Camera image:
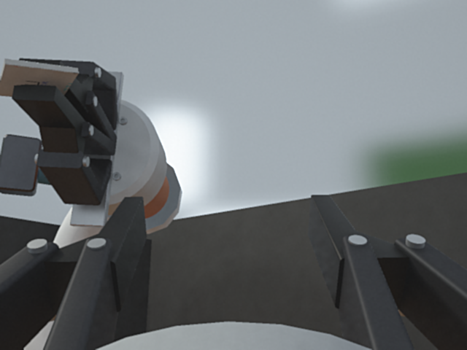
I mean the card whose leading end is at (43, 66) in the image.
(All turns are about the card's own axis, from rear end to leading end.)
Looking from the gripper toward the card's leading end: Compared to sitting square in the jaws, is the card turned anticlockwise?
No
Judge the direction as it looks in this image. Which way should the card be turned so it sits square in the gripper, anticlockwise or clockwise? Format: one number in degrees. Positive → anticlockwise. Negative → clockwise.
-10
